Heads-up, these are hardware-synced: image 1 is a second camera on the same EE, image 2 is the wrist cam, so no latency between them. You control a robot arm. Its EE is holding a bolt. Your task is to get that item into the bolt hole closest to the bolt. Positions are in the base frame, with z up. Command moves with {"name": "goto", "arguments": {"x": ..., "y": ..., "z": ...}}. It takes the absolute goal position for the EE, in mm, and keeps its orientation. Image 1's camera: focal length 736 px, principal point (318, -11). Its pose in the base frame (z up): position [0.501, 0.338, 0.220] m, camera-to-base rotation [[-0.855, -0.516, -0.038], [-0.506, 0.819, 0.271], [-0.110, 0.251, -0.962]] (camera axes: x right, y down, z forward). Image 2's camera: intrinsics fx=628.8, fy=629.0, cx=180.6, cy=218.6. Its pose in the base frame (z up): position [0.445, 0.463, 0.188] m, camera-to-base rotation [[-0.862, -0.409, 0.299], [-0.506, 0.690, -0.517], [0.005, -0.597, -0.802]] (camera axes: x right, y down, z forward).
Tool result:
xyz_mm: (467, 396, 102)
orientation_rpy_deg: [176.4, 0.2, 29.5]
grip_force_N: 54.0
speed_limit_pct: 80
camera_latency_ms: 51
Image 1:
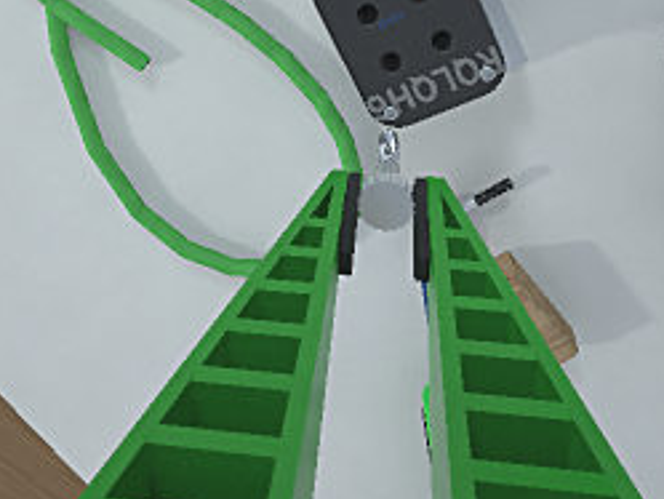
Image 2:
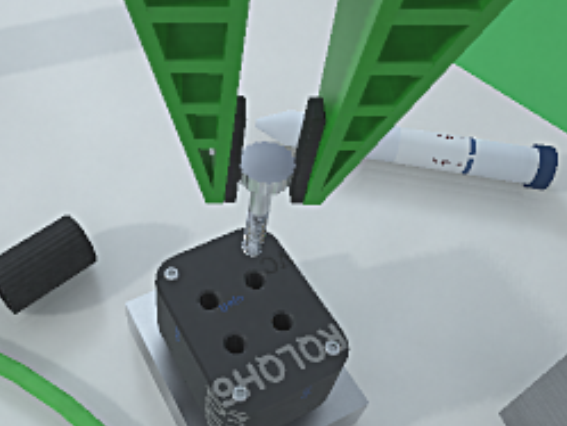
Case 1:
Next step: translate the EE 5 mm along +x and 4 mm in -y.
{"name": "goto", "arguments": {"x": 472, "y": 392, "z": 102}}
